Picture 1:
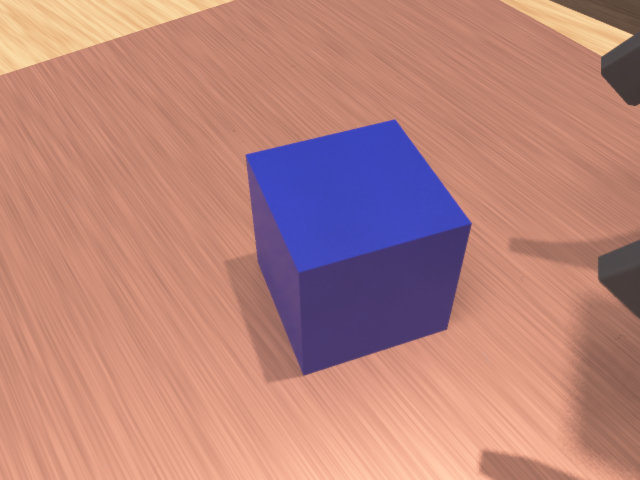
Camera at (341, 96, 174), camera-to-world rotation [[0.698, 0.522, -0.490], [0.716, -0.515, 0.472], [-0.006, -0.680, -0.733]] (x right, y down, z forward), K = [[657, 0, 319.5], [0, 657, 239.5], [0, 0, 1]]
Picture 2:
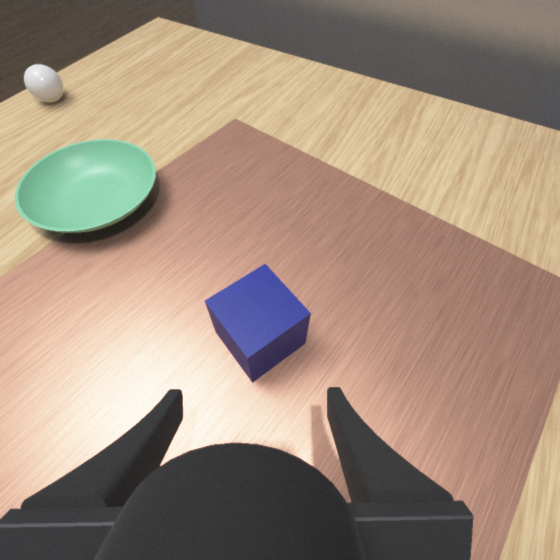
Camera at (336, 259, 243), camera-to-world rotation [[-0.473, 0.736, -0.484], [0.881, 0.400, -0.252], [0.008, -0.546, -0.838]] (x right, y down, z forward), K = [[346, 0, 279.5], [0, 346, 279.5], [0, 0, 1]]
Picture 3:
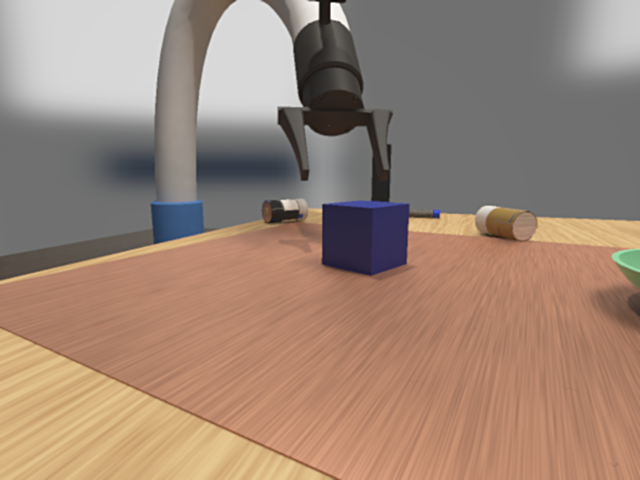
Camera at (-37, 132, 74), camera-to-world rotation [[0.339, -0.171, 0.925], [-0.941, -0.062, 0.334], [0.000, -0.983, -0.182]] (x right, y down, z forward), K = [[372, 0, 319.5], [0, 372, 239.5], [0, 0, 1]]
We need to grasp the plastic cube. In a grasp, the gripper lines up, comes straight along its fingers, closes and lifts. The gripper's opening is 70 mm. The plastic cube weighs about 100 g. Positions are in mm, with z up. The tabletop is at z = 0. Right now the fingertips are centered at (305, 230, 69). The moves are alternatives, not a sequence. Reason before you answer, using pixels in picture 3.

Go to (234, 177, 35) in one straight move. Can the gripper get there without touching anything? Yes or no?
Path of the gripper's tip: (345, 176) to (387, 225)
Height above the table: 69 mm to 35 mm
After 60 mm, a finger hits the plastic cube at (327, 203).
Answer: No

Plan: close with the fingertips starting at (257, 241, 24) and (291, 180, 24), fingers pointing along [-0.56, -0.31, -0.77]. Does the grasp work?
Open fingertips: (316, 230) and (394, 228)
Their height above the table: 24 mm
Way in: clear.
The fingers overlap it by 18 mm from their tips.
They meet a corner or a slope.
That's too steep for friction to hold.
Answer: No

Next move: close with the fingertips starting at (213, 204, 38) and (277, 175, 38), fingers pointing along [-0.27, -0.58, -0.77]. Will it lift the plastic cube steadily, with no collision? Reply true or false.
Open fingertips: (344, 222) and (399, 214)
Their height above the table: 38 mm
Way in: clear.
The fingers overlap it by 20 mm from their tips.
Width at the pads: 48 mm
Once gripped, the pads press on it head-on.
Weight: about 100 g
Center of mass: (365, 234)
The pads can hold that.
Answer: true

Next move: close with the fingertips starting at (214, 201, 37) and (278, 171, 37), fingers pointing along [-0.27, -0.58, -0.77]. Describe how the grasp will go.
Open fingertips: (349, 224) and (403, 216)
Their height above the table: 37 mm
Way in: clear.
The fingers overlap it by 23 mm from their tips.
Width at the pads: 48 mm
Once gripped, the pads press on it head-on.
Weight: about 100 g
Center of mass: (365, 234)
The pads can hold that.
Answer: It's held firmly, and lifts cleanly.

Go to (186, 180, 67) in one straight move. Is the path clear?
Path of the gripper's tip: (345, 176) to (370, 183)
Height above the table: 69 mm to 67 mm
Nothing is in the way.
Answer: Yes
